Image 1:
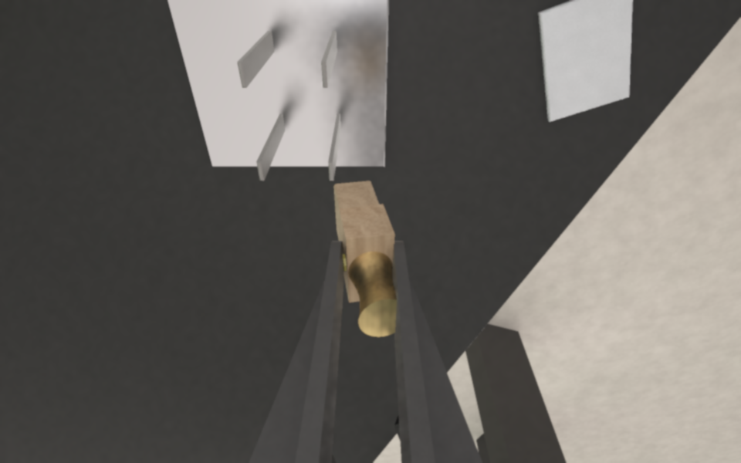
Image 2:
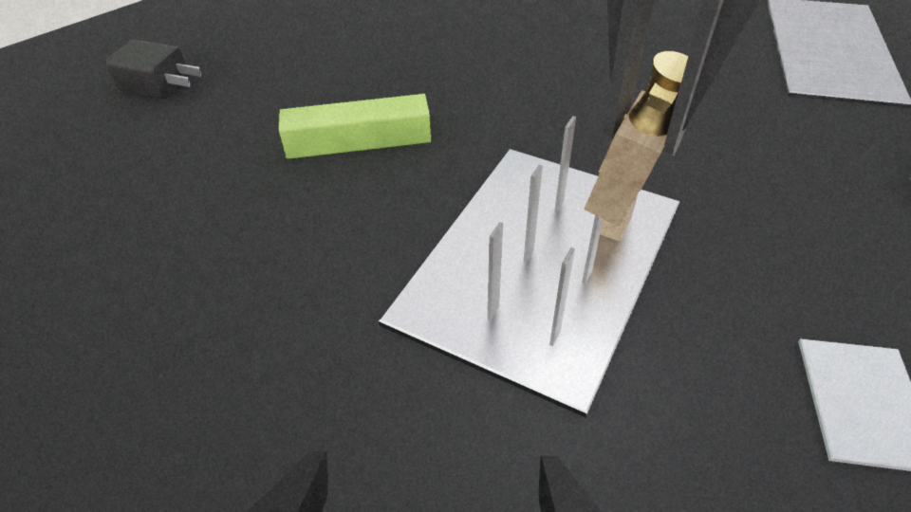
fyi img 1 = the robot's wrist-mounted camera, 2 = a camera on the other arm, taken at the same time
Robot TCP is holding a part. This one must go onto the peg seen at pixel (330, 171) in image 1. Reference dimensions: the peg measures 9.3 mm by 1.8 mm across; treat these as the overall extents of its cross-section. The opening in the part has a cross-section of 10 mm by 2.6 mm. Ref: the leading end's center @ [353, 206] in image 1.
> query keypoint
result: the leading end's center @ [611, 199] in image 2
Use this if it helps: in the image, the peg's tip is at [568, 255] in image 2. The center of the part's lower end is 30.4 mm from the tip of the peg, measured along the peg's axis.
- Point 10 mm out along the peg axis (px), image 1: [328, 183]
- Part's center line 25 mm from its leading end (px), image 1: [365, 250]
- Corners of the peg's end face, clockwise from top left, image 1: [328, 162], [332, 162], [333, 180], [329, 180]
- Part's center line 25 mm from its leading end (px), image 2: [638, 144]
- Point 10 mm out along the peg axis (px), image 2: [571, 236]
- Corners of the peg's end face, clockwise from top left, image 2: [571, 246], [574, 247], [566, 263], [562, 262]
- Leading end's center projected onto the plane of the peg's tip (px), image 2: [597, 260]
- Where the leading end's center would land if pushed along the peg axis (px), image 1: [355, 166]

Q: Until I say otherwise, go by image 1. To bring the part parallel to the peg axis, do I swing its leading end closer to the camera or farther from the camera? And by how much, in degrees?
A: 2.2° closer

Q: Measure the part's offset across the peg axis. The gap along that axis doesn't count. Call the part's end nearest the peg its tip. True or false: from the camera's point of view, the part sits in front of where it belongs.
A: True

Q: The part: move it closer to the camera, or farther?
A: Farther

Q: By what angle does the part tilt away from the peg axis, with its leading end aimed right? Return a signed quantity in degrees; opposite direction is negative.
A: -10.3

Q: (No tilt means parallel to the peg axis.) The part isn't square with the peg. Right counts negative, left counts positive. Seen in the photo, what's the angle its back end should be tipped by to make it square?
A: 10.3°
